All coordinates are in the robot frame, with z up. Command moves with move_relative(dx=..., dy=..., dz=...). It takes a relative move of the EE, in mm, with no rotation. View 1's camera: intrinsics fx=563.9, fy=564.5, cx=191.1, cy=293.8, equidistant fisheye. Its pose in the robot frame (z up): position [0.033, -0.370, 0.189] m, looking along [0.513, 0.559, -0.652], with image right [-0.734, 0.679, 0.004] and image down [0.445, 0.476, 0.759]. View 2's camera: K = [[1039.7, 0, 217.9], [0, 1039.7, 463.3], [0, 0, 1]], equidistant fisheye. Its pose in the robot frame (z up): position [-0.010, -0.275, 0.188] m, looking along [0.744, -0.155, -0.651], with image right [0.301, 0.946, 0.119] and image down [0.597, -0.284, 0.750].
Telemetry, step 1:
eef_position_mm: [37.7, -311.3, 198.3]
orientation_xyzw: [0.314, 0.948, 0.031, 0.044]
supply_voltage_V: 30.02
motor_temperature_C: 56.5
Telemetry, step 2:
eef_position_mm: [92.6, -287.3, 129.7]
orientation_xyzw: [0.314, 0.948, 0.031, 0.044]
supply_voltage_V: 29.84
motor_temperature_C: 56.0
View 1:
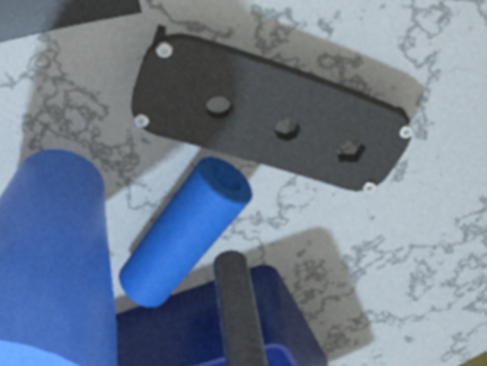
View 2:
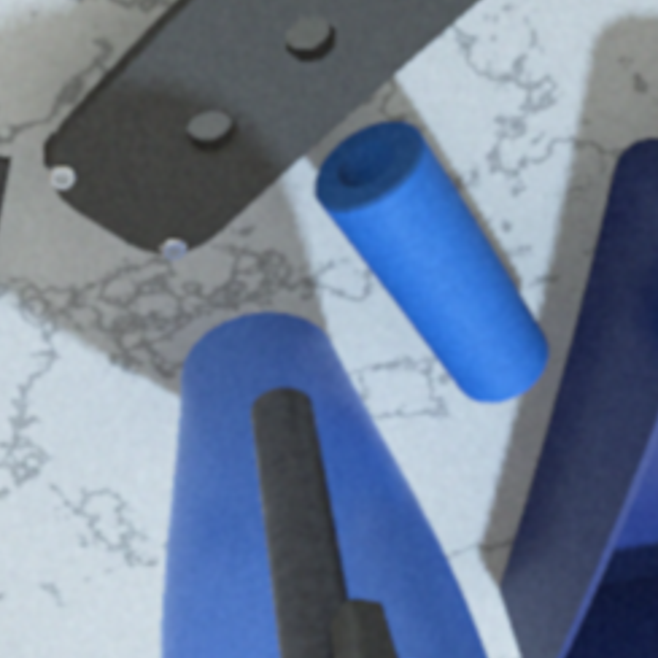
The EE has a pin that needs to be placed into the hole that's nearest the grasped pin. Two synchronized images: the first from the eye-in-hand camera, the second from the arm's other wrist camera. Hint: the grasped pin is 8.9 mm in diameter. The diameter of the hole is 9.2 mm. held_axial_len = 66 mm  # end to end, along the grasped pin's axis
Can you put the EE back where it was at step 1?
move_relative(dx=-54.9, dy=-24.0, dz=68.6)
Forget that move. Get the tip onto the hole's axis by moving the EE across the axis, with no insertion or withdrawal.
move_relative(dx=-1.2, dy=-1.2, dz=0.0)
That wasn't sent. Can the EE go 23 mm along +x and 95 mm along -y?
move_relative(dx=23.0, dy=-95.0, dz=0.0)
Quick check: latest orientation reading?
[0.314, 0.948, 0.031, 0.044]
